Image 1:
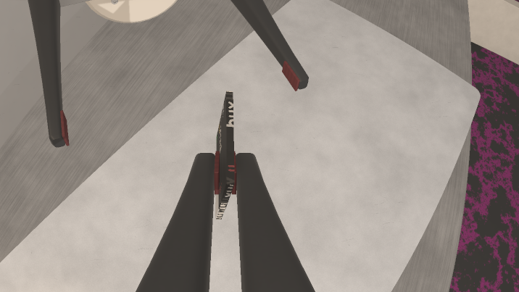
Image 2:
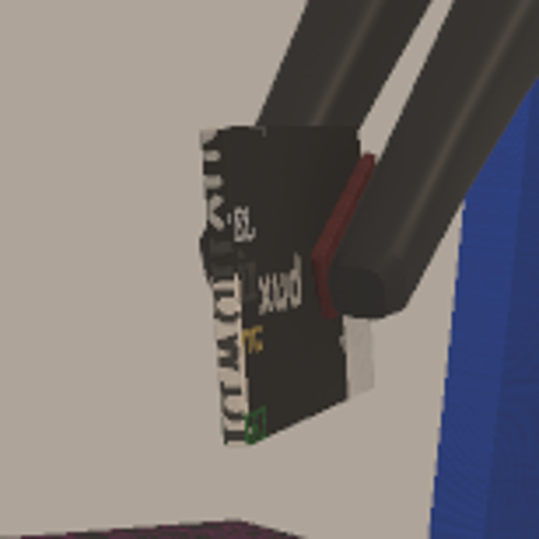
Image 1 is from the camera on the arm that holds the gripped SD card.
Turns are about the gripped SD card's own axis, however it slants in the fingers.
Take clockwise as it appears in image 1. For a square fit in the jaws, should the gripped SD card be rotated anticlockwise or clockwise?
Anticlockwise

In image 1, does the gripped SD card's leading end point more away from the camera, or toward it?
Away

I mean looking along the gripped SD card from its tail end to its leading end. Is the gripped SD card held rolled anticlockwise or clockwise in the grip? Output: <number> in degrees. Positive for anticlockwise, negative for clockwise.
-8

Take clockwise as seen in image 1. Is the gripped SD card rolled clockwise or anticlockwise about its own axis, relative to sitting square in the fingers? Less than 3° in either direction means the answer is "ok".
Clockwise
